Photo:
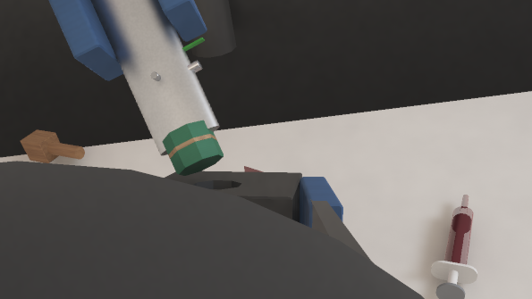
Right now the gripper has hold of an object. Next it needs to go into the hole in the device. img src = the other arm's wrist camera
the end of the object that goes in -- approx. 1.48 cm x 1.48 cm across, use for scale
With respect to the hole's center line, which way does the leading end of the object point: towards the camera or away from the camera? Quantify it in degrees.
towards, 21°
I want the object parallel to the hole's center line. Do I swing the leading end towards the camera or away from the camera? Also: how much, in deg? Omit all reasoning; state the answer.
away, 21°
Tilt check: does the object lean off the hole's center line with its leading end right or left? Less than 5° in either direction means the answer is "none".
right
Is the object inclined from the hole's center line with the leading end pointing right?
yes
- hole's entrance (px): (216, 184)
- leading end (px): (201, 165)
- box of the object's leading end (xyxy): [179, 155, 222, 175]
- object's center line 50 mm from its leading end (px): (137, 24)
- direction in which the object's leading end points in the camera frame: [0.42, 0.91, -0.05]
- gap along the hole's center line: 6.2 mm
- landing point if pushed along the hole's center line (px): (202, 185)
